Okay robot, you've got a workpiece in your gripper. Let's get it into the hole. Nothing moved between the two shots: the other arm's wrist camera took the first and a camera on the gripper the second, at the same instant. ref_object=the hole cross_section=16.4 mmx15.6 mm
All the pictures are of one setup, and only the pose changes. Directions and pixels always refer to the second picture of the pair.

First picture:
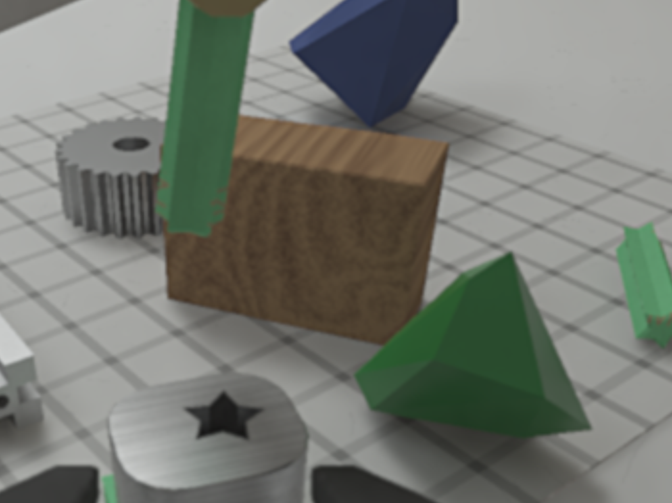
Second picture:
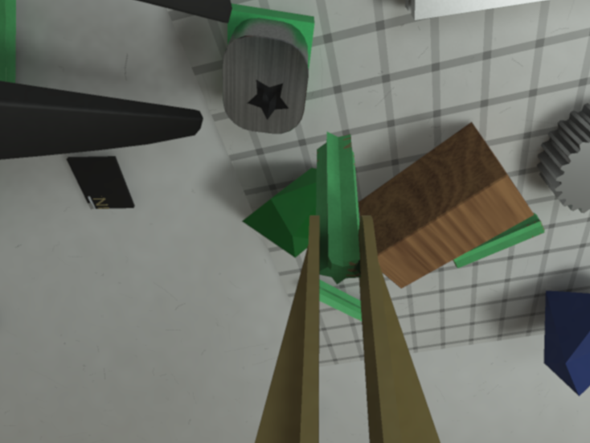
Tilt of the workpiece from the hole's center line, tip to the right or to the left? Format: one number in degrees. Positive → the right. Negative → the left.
1

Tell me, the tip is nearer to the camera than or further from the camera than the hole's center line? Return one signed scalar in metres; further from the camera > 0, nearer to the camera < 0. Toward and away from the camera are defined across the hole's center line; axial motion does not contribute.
0.0032
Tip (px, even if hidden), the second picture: [336, 144]
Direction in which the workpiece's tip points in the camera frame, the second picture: [0.00, -0.78, 0.62]

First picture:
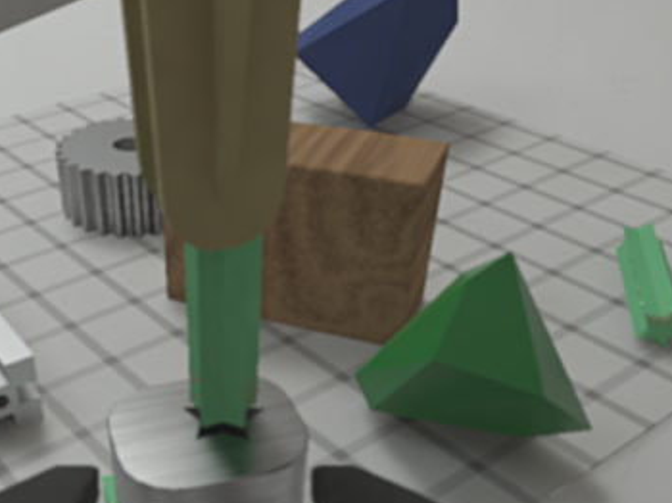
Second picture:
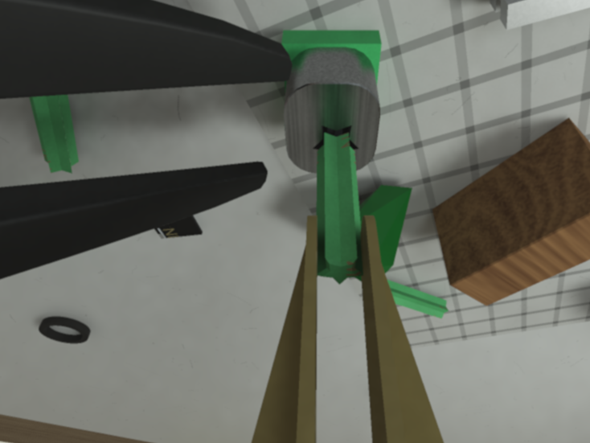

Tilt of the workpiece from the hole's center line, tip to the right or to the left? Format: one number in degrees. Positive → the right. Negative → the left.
0

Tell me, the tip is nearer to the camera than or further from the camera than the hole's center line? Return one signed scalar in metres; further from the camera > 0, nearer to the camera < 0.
0.0000
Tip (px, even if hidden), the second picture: [336, 144]
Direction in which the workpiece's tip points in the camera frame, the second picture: [0.00, -0.78, 0.62]
